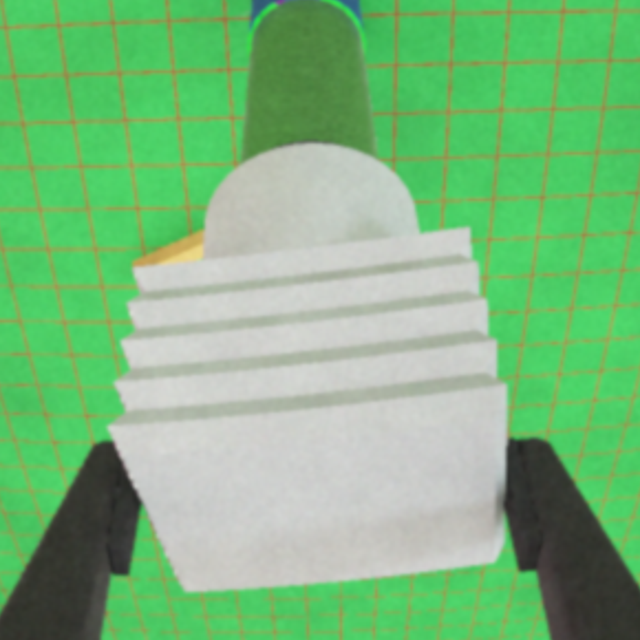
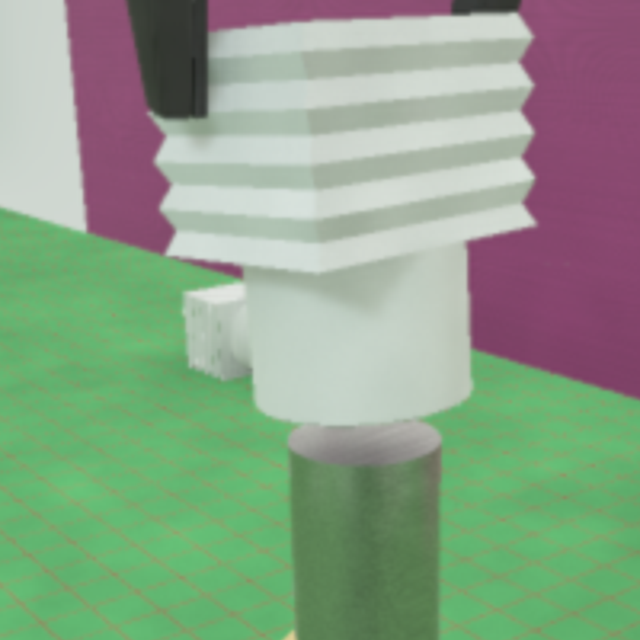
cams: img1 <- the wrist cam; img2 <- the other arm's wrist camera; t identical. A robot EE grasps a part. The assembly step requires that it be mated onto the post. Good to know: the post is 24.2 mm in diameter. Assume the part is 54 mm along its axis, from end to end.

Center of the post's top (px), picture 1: (310, 203)
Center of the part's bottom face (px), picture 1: (311, 229)
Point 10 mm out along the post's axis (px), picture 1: (311, 239)
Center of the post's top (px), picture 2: (364, 438)
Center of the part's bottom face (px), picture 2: (363, 395)
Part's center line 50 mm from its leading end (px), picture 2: (340, 57)
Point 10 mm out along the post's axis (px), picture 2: (363, 377)
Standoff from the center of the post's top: 7 mm
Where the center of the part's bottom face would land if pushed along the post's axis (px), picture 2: (363, 438)
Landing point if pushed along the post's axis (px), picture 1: (310, 203)

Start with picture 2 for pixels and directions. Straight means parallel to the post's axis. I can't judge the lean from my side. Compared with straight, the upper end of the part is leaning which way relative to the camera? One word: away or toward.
away

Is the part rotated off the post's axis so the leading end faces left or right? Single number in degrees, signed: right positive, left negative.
3

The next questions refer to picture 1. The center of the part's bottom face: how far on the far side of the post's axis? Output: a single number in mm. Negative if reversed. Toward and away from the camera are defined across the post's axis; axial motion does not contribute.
0
